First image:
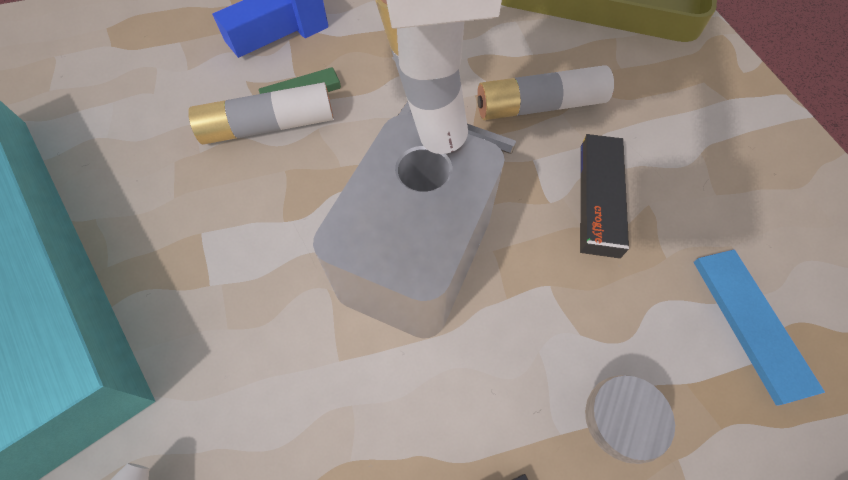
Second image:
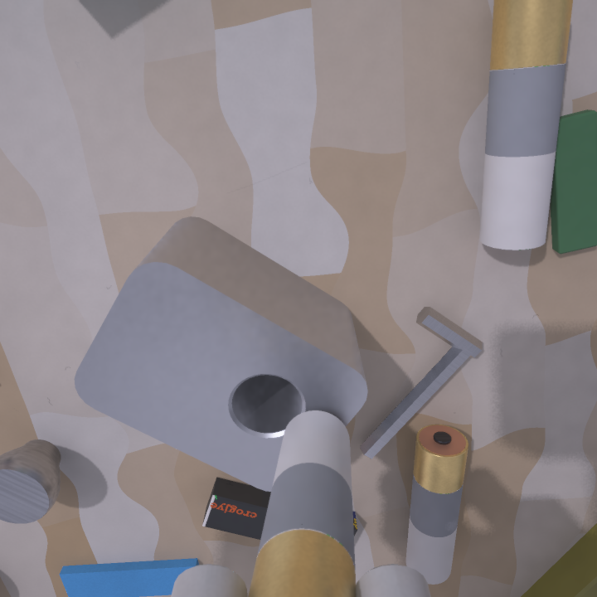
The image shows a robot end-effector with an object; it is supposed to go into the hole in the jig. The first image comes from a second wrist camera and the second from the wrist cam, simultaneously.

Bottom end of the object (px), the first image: (443, 133)
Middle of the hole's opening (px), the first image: (423, 168)
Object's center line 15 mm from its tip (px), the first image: (438, 108)
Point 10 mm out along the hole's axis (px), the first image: (423, 150)
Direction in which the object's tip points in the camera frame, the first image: [0.18, 0.36, 0.91]
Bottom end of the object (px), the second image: (316, 440)
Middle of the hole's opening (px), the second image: (266, 406)
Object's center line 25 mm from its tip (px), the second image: (311, 495)
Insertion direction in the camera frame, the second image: [0.00, -0.40, 0.92]
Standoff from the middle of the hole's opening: 1.8 mm
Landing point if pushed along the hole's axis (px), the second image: (316, 436)
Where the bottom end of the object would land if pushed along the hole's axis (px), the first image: (443, 136)

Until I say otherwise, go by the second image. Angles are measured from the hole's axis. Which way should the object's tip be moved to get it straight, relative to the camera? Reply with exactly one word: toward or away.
toward

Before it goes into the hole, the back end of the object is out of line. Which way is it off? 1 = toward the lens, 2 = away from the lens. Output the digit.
1

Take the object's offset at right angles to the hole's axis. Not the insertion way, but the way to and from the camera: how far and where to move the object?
9.5 mm closer to the camera

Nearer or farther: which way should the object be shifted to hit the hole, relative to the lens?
Nearer

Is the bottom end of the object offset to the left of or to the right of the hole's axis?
Right

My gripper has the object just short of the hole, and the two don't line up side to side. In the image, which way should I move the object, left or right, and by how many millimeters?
Left, 13.7 mm
